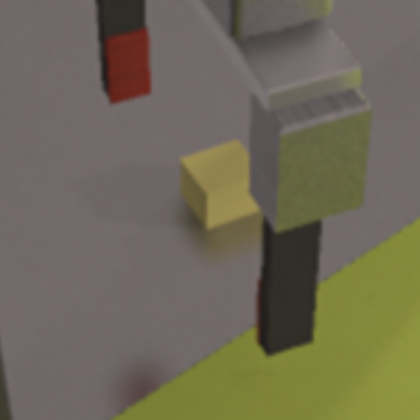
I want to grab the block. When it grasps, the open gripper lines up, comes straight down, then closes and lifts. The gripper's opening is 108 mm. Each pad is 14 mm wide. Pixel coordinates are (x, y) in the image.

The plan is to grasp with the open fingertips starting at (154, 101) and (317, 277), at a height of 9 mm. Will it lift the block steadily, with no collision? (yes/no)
yes
